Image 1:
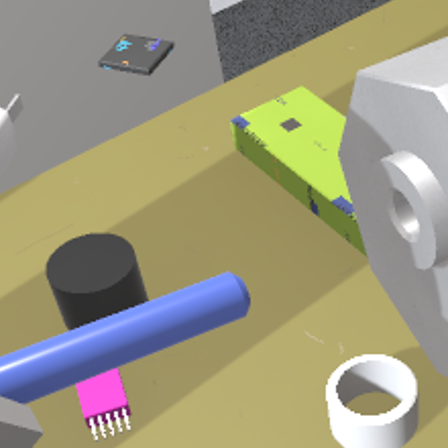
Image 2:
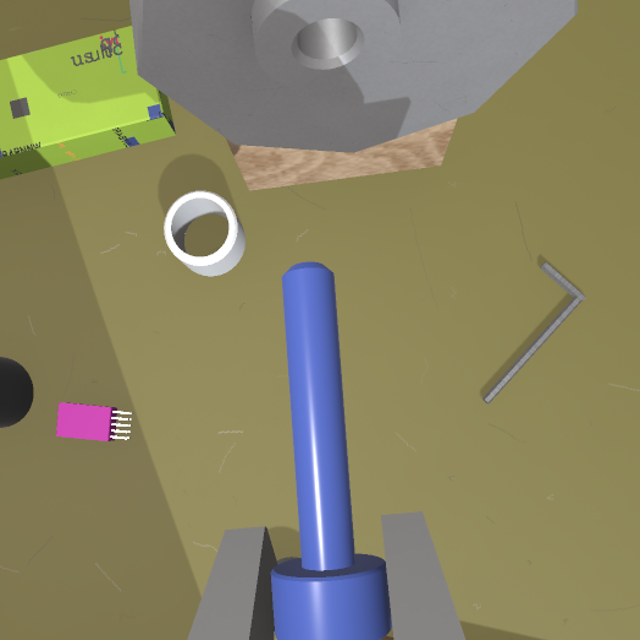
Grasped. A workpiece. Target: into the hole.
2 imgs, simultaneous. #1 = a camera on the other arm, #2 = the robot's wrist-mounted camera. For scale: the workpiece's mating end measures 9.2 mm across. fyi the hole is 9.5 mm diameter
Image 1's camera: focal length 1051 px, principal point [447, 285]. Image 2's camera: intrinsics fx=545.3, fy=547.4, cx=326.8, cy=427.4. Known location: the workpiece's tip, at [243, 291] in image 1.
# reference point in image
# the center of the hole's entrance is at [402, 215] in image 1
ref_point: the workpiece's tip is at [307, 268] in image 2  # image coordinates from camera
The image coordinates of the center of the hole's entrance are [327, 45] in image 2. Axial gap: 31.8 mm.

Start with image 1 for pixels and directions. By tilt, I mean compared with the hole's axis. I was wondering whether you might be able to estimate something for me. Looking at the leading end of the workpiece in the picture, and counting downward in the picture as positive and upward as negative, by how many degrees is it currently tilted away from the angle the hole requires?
+4°

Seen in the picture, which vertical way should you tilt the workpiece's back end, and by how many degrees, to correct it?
Down, 4°

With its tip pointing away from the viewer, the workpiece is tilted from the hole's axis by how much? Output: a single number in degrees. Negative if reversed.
+1

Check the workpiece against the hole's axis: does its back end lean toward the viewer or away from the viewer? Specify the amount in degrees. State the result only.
toward, 1°

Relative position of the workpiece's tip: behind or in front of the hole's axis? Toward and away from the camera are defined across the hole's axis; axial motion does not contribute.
behind

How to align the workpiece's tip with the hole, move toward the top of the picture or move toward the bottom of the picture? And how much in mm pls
up, 1 mm
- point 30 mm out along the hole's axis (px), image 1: [265, 278]
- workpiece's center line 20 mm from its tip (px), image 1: [143, 330]
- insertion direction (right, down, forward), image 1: [0.82, -0.41, 0.41]
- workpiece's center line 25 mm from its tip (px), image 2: [317, 410]
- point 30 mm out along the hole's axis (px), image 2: [348, 236]
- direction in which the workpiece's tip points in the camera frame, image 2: [-0.07, -1.00, 0.04]
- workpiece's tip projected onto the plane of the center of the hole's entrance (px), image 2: [287, 85]
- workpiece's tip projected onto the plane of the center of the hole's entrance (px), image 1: [383, 227]

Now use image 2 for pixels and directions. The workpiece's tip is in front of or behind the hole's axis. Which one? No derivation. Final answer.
behind
